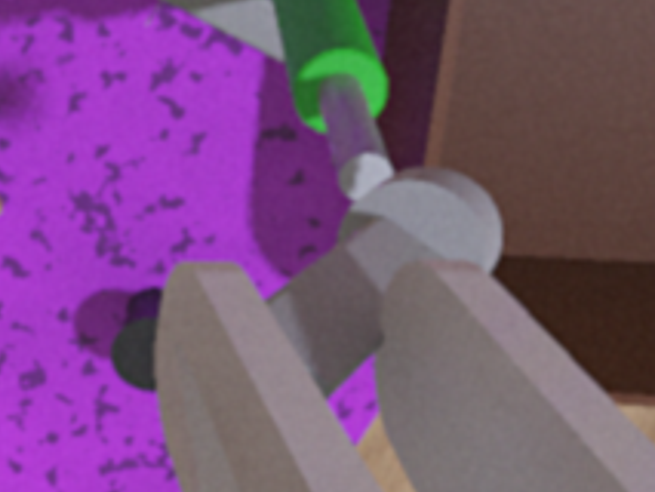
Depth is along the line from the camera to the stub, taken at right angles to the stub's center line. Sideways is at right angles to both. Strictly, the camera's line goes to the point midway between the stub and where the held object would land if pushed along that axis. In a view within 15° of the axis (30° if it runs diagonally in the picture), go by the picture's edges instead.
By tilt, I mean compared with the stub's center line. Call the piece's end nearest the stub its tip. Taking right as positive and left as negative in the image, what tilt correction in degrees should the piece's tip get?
-16°
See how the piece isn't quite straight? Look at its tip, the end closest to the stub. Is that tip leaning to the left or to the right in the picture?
Right
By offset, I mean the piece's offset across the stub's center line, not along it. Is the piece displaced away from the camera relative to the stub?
No
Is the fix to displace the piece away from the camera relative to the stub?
Yes
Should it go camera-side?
No.
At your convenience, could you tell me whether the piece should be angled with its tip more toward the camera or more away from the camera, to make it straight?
Toward
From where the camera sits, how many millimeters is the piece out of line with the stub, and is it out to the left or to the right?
5.3 mm, to the right
